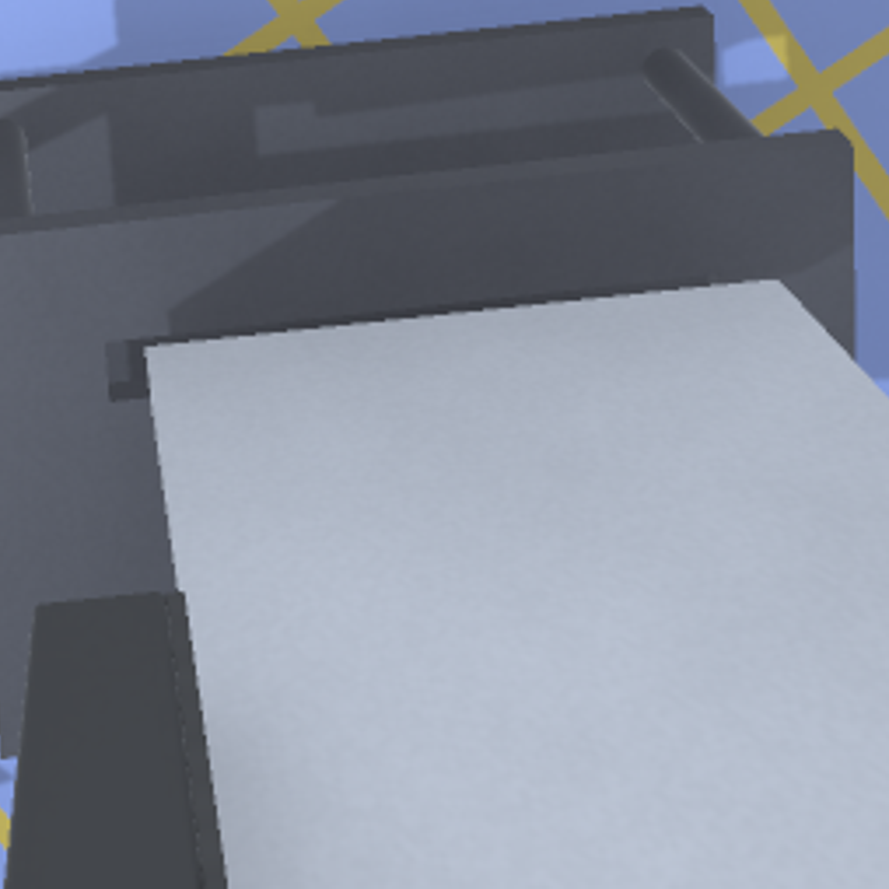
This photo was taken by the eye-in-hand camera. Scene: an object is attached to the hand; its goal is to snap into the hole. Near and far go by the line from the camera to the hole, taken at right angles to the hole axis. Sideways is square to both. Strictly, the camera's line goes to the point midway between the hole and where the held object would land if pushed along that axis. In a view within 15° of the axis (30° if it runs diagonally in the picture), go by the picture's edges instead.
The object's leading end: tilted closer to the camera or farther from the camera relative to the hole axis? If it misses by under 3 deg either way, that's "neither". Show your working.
If it were straight, the object would be seen about 38° from end-on
It's seen about 32° from end-on
Its back end leans 38 - 32 = 6° closer to the camera, so its leading end points farther from the camera
=> farther
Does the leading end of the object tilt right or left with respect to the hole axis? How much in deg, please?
0 deg
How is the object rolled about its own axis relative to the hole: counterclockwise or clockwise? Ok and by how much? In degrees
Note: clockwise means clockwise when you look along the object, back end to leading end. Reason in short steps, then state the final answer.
Across its leading end, its midline runs from (147,373) to (779,305)
Matched to the hole, that would run from (147,367) to (779,311)
So it's rolled about 1° counterclockwise
=> 1 deg counterclockwise
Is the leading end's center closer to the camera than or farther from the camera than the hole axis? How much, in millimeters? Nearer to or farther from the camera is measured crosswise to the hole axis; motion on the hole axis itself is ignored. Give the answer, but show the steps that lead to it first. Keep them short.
Leading end at (463,339), hole at (416,337)
Gap along the axis ≈ 4.4 mm
Pushed straight in, it lands at (447,309)
Its miss has a component of 12.7 px closer to the camera
Scale that way ≈ 9.97 px/mm
Offset = 12.7 / 9.97 = 1.3 mm
=> 1.3 mm closer
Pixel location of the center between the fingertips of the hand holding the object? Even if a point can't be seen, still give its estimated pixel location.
(650,720)
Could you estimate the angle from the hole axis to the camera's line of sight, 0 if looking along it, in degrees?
37
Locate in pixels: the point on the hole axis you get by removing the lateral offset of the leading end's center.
(431,369)
